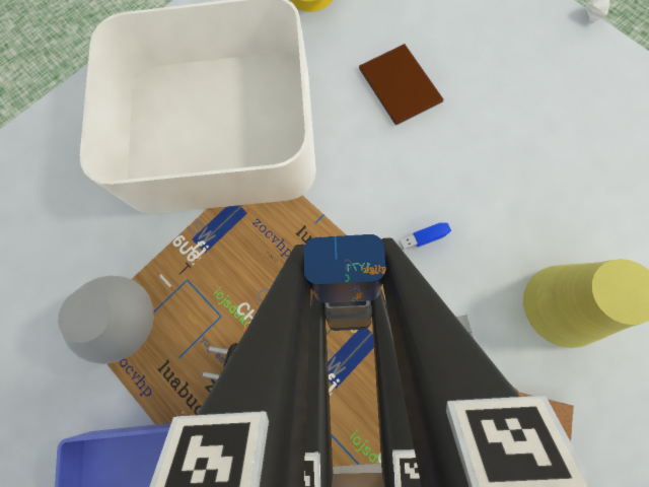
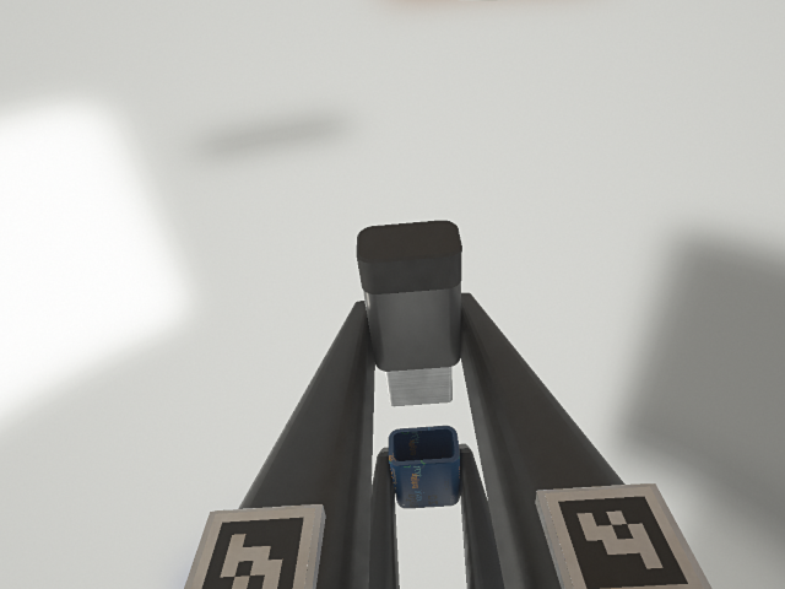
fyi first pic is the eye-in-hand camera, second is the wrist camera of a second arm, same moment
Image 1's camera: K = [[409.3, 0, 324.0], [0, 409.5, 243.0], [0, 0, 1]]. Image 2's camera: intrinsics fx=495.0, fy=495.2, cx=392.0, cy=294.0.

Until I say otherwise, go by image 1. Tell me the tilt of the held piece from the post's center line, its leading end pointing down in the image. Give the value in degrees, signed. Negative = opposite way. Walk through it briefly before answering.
Leading end at (346, 282)
30 mm back along its center line: (344, 259)
If it were straight, that would be at (344, 258)
The difference has a component of 0.6 px down in the image
At about 3.19 px/mm, that's 0.6 / 3.19 = 0.2 mm
Its back end leans asin(0.2 / 30) = 0° that way
So: 0

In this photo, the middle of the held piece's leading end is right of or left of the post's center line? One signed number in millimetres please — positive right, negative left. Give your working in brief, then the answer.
Leading end at (346, 282), post at (347, 296)
Gap along the axis ≈ 28.6 mm
Pushed straight on, it lands at (348, 298)
Its miss has a component of 0.9 px right
Scale that way ≈ 2.3 px/mm
Offset = 0.9 / 2.3 = 0.4 mm
So: +0.4
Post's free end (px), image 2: (420, 391)
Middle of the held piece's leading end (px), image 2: (423, 444)
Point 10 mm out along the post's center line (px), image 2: (421, 411)
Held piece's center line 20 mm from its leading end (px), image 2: (426, 474)
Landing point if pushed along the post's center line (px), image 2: (419, 393)
